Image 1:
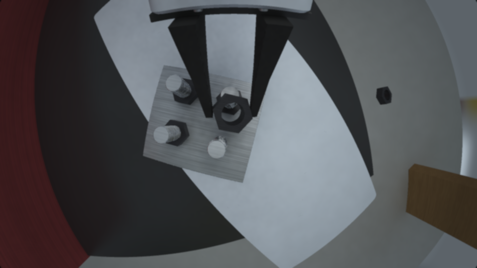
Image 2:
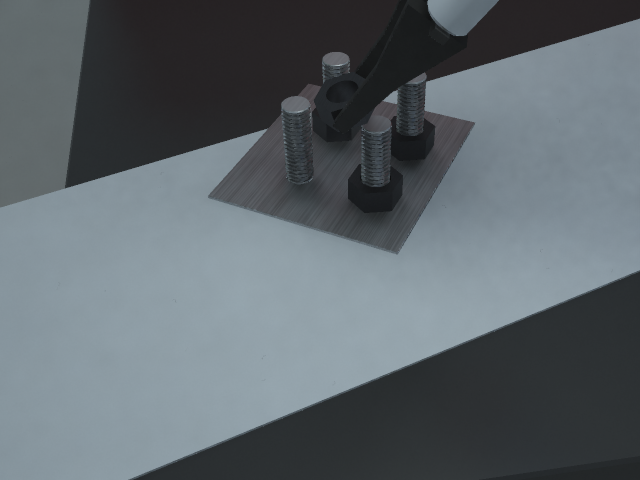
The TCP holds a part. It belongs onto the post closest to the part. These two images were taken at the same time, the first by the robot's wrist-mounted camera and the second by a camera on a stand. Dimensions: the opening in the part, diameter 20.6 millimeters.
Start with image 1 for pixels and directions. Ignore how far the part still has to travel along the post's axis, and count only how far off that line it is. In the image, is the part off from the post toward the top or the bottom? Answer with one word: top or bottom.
bottom
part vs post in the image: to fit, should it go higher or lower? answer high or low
high
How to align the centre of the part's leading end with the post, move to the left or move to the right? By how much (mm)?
0.5 mm left
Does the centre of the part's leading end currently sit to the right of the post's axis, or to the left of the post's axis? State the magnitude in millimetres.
0.5 mm right
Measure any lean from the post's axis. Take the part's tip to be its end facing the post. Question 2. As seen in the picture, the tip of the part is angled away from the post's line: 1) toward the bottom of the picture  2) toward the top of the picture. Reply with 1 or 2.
2
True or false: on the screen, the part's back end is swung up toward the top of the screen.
False
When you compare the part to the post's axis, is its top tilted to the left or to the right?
right
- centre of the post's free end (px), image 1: (229, 95)
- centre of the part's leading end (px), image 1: (230, 111)
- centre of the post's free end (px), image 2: (376, 123)
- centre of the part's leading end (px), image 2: (349, 112)
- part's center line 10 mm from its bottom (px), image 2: (345, 100)
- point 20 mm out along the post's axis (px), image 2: (376, 96)
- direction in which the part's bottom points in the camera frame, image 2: [0.29, 0.63, 0.72]
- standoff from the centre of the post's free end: 7.1 mm
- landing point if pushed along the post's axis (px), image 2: (349, 121)
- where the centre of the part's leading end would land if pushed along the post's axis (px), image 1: (230, 111)
